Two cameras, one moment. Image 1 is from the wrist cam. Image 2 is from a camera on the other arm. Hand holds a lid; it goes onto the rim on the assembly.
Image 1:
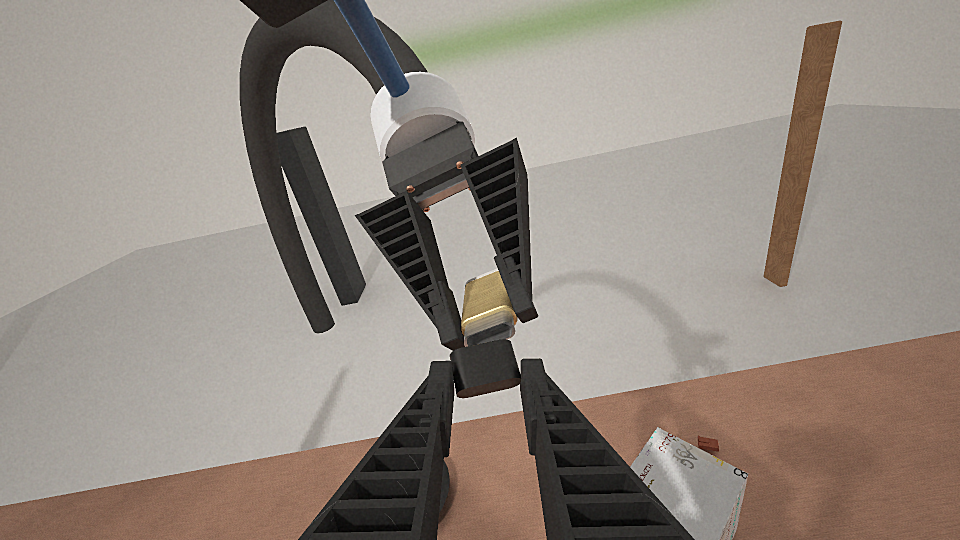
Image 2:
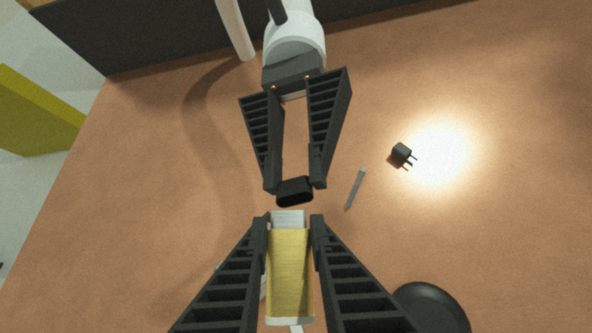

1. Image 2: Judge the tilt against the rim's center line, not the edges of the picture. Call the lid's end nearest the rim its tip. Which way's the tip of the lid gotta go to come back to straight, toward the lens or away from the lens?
Away

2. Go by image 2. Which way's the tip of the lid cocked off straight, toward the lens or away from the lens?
Toward

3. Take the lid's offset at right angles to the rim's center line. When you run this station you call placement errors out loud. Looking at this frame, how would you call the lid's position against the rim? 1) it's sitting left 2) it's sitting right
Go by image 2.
2

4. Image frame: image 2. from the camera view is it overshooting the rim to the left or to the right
to the right
